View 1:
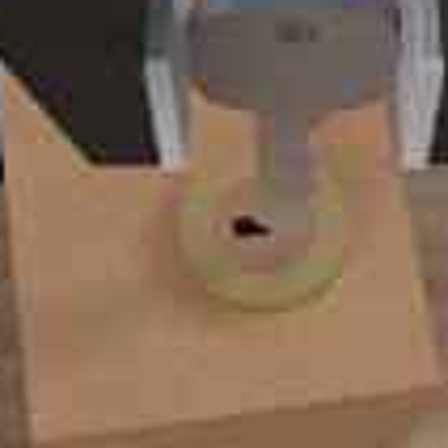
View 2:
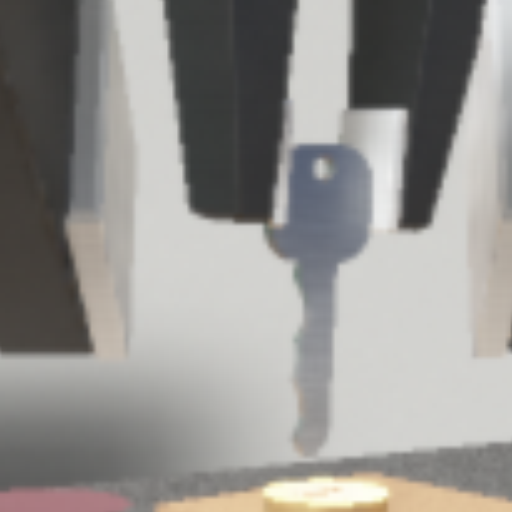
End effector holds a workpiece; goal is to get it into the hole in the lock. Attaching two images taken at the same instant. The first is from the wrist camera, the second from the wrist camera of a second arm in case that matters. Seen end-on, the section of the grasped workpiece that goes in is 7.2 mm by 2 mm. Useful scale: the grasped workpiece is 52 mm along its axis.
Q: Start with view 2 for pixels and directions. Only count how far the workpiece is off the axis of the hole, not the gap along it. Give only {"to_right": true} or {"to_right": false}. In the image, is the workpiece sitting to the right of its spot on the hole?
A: {"to_right": false}
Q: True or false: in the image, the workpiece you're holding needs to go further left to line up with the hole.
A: False
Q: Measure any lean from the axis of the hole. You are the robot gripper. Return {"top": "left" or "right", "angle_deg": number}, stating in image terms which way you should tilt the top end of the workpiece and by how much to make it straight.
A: {"top": "left", "angle_deg": 2}
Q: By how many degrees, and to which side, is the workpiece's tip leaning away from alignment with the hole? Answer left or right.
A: 2 degrees, left
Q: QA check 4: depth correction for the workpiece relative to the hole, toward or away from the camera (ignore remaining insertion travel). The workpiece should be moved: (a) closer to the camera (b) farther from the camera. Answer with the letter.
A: a
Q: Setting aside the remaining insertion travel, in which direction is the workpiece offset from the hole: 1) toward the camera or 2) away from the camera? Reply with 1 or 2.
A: 2
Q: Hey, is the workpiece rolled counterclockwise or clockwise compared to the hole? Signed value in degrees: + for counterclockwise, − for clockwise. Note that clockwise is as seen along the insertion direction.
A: -10
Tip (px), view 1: (284, 225)
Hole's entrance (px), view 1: (264, 224)
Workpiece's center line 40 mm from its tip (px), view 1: (293, 62)
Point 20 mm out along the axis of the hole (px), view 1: (271, 157)
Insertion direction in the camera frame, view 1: [-0.03, 0.36, 0.93]
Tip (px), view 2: (307, 455)
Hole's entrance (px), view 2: (325, 492)
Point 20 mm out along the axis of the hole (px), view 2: (327, 374)
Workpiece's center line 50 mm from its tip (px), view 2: (320, 156)
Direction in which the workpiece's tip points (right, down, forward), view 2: [-0.04, 0.99, 0.16]
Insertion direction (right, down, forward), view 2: [-0.01, 0.99, 0.17]
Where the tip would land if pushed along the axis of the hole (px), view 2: (306, 490)
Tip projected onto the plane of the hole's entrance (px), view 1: (282, 243)
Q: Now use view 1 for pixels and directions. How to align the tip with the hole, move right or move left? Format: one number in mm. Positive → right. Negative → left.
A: -2.5
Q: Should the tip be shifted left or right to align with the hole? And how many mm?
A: Left, 2.5 mm
